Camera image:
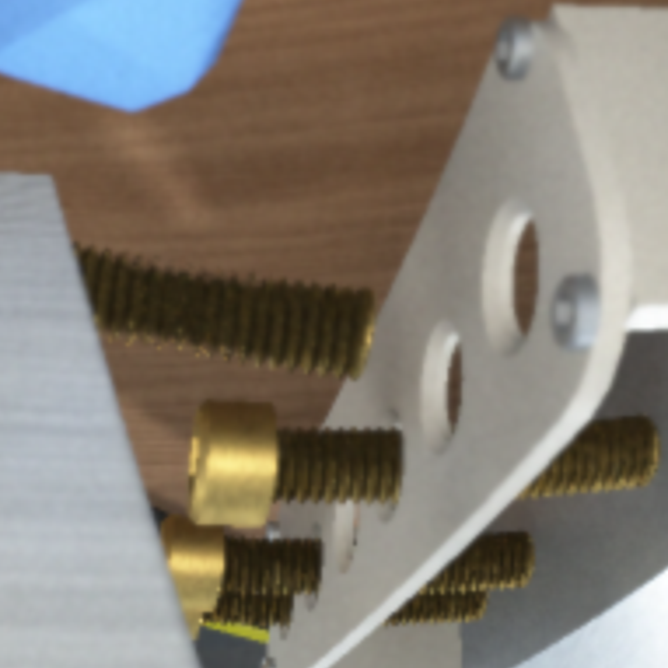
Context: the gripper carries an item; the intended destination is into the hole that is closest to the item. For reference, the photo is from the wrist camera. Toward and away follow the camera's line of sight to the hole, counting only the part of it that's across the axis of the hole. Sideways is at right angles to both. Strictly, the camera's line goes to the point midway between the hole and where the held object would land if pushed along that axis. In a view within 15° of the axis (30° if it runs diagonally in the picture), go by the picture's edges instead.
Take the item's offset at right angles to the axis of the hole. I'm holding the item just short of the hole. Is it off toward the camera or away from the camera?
It's off toward the camera.

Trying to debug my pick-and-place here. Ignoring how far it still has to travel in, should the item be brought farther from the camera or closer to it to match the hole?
Farther

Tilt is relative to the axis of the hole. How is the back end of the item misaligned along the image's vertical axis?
Tilted up

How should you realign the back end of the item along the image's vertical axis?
Tilt it down

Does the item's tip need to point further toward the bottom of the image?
No

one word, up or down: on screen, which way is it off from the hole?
up

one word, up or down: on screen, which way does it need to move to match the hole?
down

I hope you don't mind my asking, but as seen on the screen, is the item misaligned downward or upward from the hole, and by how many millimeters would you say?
Upward, 5.6 mm

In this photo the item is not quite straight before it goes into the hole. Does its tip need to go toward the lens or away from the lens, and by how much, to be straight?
Away from the lens, 3°

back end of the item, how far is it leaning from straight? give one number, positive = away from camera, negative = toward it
+3°

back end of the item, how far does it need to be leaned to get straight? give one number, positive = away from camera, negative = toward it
-3°
